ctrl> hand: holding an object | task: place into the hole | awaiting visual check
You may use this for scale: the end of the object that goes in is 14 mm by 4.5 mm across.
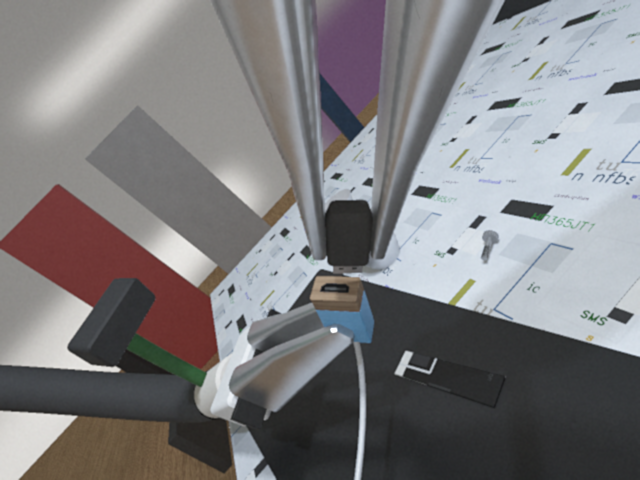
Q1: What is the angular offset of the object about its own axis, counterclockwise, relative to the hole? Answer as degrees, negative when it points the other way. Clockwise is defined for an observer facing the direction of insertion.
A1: 12
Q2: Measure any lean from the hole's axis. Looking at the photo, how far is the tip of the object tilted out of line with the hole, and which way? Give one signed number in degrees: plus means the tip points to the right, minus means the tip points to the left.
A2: -11°
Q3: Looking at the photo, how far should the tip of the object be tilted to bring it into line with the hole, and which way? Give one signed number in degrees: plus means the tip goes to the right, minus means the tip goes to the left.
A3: 11°
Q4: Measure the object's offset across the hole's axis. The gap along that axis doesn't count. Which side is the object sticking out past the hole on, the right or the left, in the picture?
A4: right
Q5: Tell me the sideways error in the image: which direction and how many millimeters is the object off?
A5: Right, 9.1 mm
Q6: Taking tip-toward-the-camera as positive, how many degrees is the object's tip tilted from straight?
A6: -8 degrees
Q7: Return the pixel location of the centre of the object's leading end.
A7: (347, 269)
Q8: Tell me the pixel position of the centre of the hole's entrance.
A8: (334, 287)
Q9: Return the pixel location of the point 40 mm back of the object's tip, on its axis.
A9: (348, 213)
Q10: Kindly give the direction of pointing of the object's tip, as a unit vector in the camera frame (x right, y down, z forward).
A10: [0.04, 0.63, 0.77]
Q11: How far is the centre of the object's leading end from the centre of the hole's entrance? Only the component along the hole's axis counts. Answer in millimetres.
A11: 10.4 mm
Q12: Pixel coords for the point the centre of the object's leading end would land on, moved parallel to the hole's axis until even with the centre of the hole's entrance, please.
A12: (352, 282)
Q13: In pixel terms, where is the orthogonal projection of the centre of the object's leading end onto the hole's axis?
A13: (329, 275)
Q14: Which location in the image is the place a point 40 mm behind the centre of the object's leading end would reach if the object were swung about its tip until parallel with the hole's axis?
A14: (326, 210)
